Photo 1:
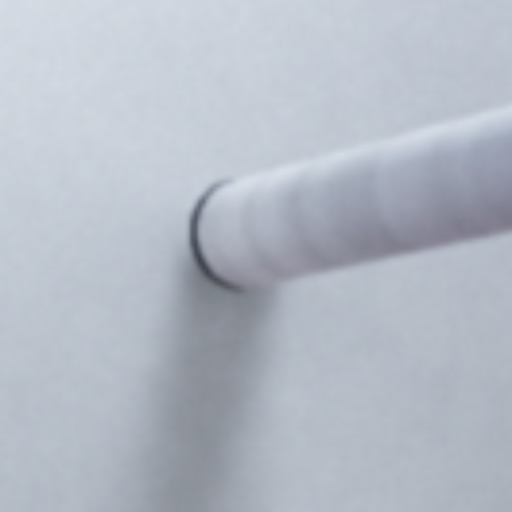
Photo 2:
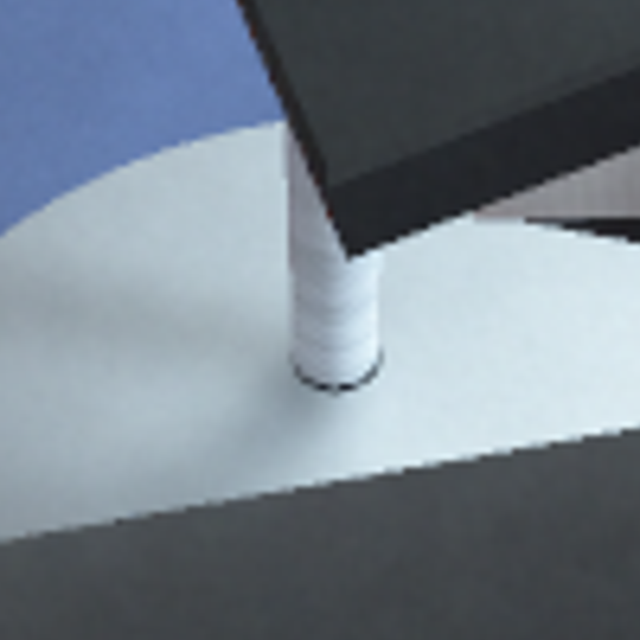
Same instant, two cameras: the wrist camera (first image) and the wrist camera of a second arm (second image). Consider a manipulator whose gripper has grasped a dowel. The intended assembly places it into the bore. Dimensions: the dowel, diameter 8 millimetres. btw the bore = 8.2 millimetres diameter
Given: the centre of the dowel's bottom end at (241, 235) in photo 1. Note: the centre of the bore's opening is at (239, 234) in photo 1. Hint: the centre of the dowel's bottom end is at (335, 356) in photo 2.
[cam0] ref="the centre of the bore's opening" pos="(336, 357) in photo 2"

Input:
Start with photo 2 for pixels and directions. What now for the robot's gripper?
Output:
It's lined up and straight, so push it straight in.
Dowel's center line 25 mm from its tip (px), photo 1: (481, 177)
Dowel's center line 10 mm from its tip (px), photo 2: (334, 286)
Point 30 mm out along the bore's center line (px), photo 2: (332, 132)
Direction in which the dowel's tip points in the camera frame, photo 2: [0.06, 0.64, 0.77]
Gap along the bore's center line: 0 mm
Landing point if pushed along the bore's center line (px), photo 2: (335, 357)
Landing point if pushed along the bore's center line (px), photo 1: (239, 236)
